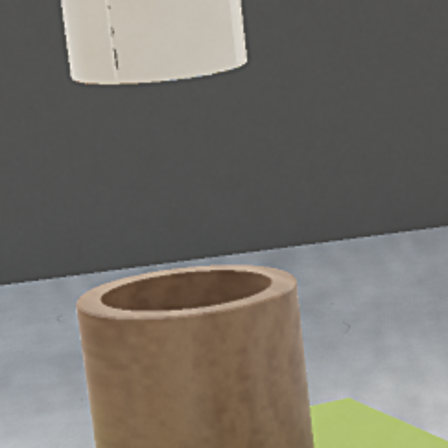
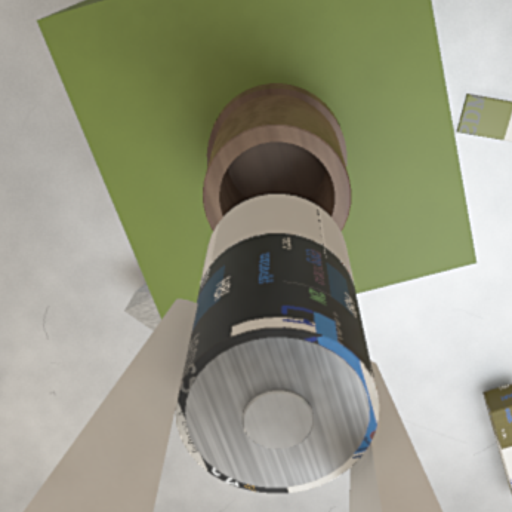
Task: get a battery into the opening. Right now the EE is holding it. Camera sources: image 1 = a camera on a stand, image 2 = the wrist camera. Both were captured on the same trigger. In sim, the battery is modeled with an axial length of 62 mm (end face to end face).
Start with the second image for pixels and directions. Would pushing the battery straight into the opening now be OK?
Yes. It's lined up and straight, so push it straight in.
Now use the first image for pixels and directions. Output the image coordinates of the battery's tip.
(159, 70)
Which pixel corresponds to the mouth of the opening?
(186, 290)
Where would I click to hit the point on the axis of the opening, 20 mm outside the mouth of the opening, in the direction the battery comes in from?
(174, 188)
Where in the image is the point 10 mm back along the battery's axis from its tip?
(153, 17)
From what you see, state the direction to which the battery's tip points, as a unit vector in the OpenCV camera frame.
[0.08, 0.94, 0.33]
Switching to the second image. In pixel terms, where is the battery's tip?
(277, 260)
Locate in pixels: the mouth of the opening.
(277, 199)
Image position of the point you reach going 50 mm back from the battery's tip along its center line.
(278, 379)
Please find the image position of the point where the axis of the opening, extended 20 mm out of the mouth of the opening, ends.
(277, 225)
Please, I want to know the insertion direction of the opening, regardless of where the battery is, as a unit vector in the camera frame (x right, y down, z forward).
[-0.05, -0.46, 0.89]
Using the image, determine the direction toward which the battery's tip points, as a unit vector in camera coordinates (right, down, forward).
[-0.05, -0.46, 0.89]
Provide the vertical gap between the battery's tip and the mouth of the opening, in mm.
43 mm
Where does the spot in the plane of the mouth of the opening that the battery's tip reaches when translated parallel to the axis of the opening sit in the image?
(277, 199)
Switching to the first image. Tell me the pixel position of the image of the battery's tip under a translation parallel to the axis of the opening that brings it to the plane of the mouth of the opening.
(186, 290)
